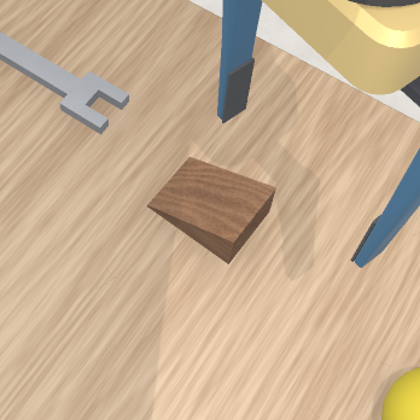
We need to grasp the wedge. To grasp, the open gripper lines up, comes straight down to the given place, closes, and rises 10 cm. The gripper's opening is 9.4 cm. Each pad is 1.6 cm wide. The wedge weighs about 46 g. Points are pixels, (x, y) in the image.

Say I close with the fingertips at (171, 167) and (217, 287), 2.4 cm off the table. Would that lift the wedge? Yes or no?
No
